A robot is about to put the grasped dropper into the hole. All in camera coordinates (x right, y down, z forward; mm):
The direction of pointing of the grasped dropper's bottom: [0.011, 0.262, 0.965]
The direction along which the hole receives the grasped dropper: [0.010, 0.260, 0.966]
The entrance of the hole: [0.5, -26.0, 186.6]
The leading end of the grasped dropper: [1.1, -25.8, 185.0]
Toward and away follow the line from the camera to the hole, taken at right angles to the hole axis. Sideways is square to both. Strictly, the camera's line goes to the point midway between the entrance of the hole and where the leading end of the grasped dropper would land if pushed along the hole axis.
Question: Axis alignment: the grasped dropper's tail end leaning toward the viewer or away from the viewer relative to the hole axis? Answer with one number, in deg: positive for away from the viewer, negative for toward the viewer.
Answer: 0.1
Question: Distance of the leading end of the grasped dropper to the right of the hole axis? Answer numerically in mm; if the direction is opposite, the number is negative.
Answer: 0.6
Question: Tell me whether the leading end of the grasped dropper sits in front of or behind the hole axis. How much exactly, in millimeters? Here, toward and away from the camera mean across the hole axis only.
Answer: In front, 0.6 mm
